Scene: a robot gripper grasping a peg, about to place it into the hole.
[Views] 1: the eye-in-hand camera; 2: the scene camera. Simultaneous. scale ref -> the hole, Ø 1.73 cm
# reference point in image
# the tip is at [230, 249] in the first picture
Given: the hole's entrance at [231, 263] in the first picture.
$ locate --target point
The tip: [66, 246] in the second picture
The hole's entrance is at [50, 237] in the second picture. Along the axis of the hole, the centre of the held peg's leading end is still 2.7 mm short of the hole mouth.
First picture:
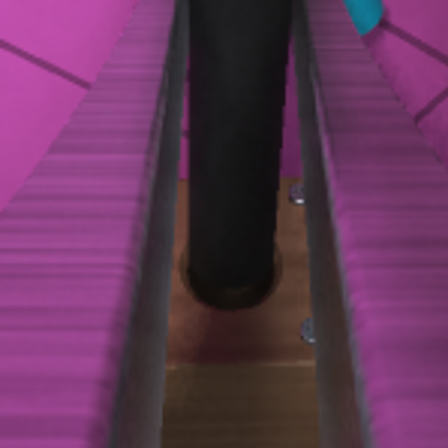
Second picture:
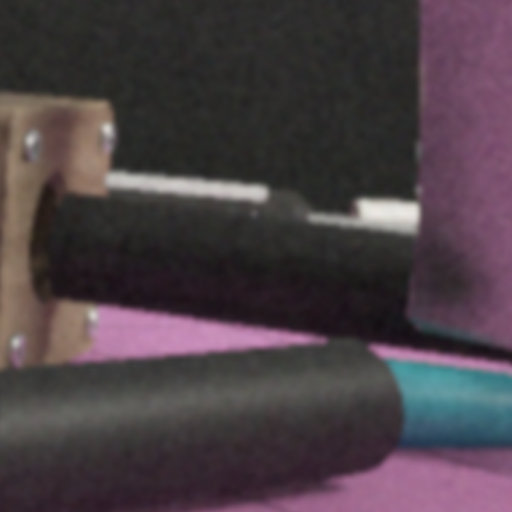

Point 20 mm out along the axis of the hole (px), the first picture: [230, 192]
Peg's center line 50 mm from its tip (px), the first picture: [238, 50]
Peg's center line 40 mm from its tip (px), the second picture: [327, 280]
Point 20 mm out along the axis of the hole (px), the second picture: [177, 252]
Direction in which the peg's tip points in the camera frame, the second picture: [-0.89, -0.09, 0.46]
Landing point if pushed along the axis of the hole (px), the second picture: [50, 244]
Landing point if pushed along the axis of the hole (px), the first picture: [230, 259]

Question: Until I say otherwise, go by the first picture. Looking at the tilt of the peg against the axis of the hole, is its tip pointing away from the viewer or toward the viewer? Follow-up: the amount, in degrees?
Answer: Toward, 1 degree

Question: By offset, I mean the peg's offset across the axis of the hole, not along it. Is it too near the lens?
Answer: No

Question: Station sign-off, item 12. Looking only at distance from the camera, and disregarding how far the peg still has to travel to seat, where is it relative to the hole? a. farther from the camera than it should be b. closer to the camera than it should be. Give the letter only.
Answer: a

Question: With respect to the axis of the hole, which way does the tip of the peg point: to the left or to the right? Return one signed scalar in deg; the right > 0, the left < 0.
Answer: -2

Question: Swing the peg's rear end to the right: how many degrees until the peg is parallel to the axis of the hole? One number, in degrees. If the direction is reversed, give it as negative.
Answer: -2
